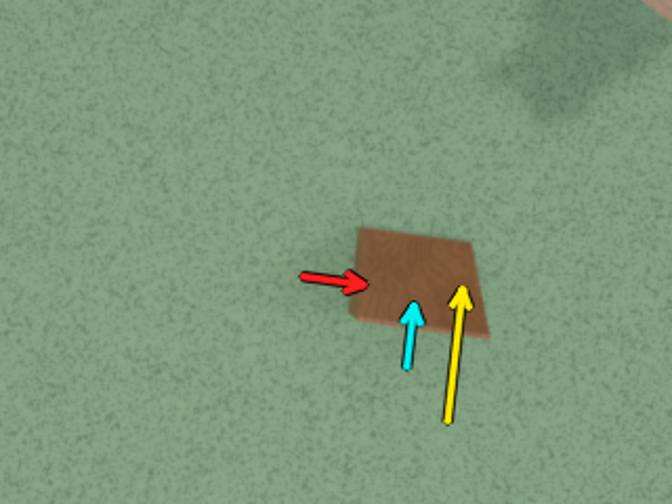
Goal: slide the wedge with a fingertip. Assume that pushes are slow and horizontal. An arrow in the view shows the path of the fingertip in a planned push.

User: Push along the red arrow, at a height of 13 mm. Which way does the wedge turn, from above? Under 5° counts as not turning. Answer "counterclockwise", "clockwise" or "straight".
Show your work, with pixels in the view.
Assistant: The push goes from (303, 276) to (363, 284).
In the view, it goes mostly right.
The center of mass is at (413, 291).
The push's line passes through the center of mass.
Pushing right, through the center of mass, slides it with almost no turn.
Answer: straight
